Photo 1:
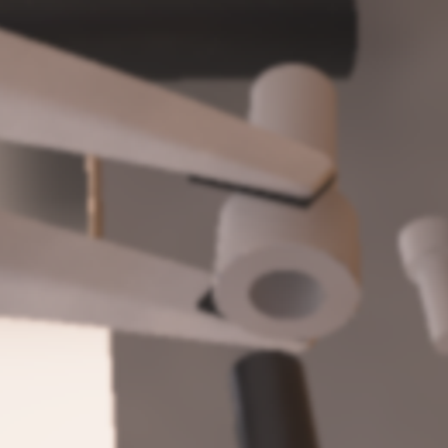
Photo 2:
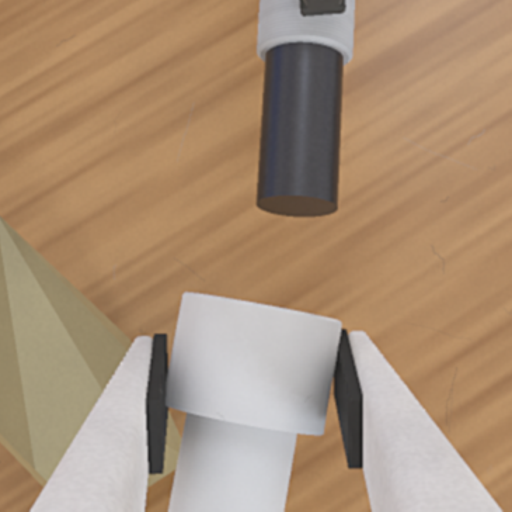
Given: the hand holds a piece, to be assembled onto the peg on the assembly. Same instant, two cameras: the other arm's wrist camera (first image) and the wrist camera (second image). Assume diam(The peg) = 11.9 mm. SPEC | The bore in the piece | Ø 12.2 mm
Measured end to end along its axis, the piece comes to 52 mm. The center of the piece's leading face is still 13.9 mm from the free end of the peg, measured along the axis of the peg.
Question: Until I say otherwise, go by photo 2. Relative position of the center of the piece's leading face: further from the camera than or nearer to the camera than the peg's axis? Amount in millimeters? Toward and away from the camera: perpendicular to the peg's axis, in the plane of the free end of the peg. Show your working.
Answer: Photo 2: leading end at (262, 306), peg at (296, 206)
Photo 1: leading end at (286, 295), peg at (266, 376)
Let g be the gap along the axis, d the offset away from photo 2's camera, and s the offset to the right in photo 2
s ≈ -4.1 mm
In photo 2 it looks 14.6 mm out along the axis: 0.97 g + 0.26 d = 14.6
In photo 1 it looks 5.1 mm across the axis (right is positive): 0.99 d - 0.13 s = 5.1
Solving: g = 13.8 mm, d = 4.6 mm
Answer: Further, 4.6 mm
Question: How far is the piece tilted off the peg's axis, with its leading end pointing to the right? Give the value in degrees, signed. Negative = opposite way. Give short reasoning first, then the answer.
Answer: Leading end at (262, 306)
20 mm back along its center line: (237, 447)
If it were straight, that would be at (254, 450)
The difference has a component of 17.2 px to the left
At about 7.13 px/mm, that's 17.2 / 7.13 = 2.4 mm
Its rear end leans asin(2.4 / 20) = 7° that way, so its leading end points to the right
Answer: +7
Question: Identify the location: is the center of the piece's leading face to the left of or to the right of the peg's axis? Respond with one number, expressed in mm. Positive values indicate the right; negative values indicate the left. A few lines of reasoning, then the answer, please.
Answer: Leading end at (262, 306), peg at (296, 206)
Gap along the axis ≈ 13.9 mm
Pushed straight on, it lands at (268, 213)
Its miss has a component of 28.4 px to the left
Scale that way ≈ 6.85 px/mm
Offset = 28.4 / 6.85 = 4.1 mm
Answer: -4.1
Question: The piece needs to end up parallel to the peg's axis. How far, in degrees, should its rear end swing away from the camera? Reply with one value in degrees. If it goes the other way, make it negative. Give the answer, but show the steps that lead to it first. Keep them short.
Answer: If it were straight, the piece would be seen about 80° from end-on
It's seen about 88° from end-on
Its rear end leans 88 - 80 = 8° further from the camera, so its leading end points nearer to the camera
Answer: -8
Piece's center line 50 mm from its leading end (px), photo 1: (293, 104)
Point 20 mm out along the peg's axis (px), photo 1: (253, 292)
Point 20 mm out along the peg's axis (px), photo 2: (289, 346)
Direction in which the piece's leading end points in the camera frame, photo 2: [0.18, -0.97, 0.16]
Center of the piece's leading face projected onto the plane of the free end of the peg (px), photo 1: (298, 355)
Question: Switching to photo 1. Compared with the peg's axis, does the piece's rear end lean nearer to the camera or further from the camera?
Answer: Nearer
